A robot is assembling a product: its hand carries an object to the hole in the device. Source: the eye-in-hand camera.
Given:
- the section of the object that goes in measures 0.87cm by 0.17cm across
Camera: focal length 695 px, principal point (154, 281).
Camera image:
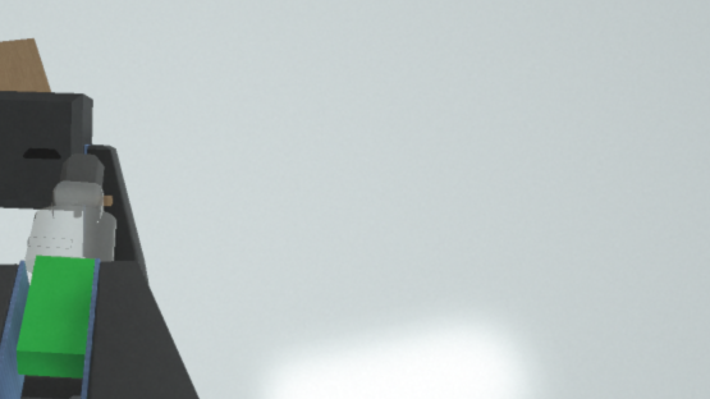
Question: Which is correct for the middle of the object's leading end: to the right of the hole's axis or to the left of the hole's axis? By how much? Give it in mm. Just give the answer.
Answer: 14.8 mm right

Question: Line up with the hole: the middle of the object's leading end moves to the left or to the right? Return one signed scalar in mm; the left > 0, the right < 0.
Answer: 14.8

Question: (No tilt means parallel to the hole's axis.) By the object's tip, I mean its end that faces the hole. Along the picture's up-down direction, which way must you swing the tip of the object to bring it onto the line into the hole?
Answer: Downward

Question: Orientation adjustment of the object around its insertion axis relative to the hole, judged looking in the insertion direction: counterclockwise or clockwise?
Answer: counterclockwise

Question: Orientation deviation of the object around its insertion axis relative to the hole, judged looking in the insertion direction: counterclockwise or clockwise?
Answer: clockwise

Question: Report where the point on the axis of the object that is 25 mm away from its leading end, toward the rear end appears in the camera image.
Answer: (74, 224)

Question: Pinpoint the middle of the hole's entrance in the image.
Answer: (42, 153)

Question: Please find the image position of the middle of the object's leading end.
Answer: (84, 156)

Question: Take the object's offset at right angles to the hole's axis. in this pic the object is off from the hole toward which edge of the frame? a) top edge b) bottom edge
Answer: b

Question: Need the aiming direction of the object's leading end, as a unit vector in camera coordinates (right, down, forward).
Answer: [0.00, -0.65, 0.76]

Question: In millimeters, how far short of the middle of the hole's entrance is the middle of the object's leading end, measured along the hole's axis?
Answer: Hard to tell from nearly end-on: roughly 17 to 36 mm. A side view would settle it.

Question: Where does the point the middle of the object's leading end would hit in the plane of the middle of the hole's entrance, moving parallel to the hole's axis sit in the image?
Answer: (100, 156)

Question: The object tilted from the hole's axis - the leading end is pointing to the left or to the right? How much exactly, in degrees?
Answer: 3° left

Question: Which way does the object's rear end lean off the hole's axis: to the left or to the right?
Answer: right
